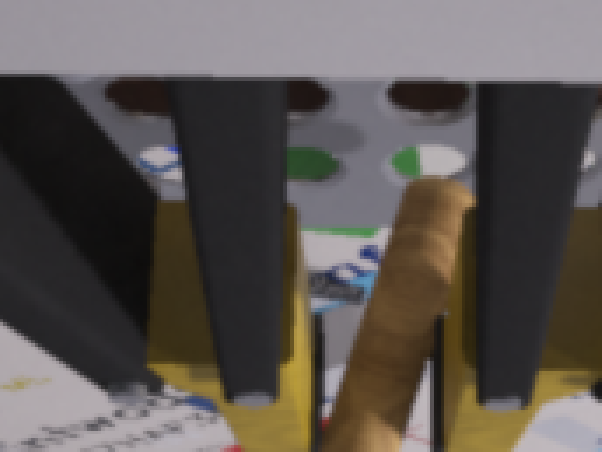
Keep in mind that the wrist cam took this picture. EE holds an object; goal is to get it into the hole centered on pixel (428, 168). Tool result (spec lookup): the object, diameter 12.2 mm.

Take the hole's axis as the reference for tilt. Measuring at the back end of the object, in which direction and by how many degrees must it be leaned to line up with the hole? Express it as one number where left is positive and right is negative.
-17.7°
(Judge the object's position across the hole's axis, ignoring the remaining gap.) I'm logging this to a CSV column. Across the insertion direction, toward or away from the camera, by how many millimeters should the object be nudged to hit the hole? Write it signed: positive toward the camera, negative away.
-12.3
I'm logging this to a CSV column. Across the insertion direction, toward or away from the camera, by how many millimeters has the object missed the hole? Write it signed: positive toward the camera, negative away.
12.3
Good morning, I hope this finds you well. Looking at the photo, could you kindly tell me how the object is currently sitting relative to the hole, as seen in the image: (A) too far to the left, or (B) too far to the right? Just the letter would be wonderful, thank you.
B
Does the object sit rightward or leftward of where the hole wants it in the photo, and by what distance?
Rightward, 2.9 mm
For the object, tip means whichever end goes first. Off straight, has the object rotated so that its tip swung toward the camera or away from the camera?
Toward the camera
